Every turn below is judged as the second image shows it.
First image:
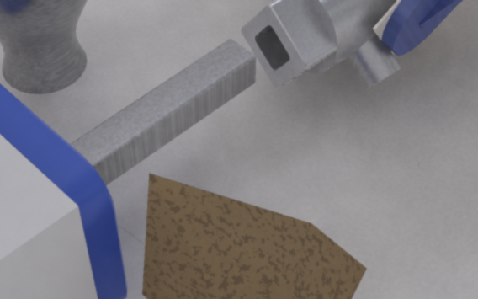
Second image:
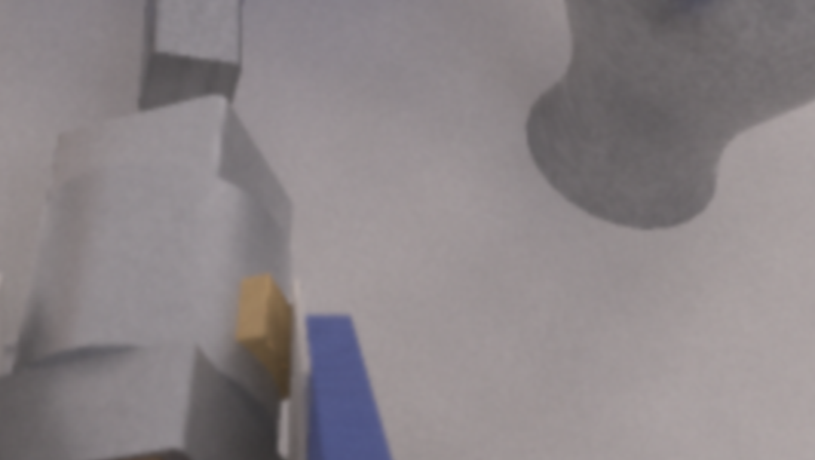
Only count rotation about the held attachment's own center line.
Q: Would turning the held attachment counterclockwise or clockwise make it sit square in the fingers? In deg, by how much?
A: Clockwise, 25 deg
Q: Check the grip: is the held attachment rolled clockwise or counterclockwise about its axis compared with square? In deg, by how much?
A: Counterclockwise, 25 deg
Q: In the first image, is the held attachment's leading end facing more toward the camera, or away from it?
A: Toward
